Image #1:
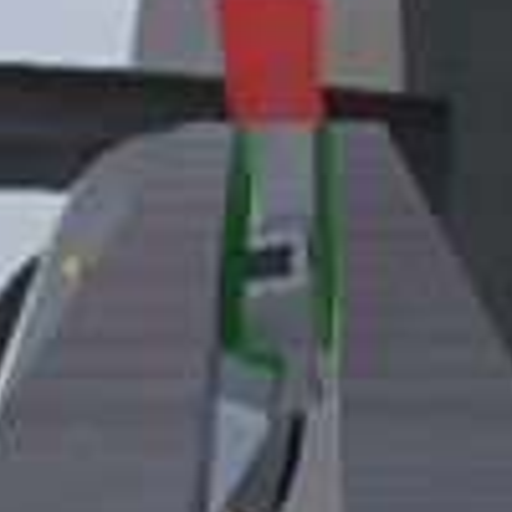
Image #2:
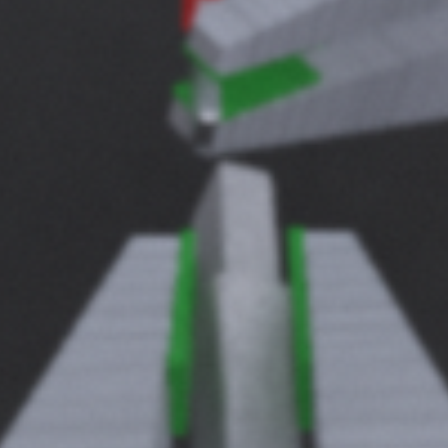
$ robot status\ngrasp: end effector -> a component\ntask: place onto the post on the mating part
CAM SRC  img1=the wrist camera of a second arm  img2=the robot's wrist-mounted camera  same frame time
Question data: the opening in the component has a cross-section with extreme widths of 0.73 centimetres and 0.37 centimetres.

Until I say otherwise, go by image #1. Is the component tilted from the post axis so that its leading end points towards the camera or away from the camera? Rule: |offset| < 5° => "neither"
neither
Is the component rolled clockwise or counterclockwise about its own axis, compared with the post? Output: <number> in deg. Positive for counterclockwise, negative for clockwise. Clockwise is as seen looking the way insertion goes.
-9
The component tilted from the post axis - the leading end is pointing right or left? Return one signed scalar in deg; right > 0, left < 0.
+1
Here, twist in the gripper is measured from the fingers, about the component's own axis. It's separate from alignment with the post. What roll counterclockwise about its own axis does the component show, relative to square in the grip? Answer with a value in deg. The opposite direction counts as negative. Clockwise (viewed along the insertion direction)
-23
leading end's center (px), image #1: (266, 262)
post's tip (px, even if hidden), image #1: (284, 199)
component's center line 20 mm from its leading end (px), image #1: (270, 308)
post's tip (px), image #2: (205, 134)
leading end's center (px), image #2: (231, 196)
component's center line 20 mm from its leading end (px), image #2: (238, 315)
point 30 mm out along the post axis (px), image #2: (207, 298)
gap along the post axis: 1.45 cm
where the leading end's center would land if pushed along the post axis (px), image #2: (228, 124)
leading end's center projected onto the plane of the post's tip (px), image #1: (262, 225)
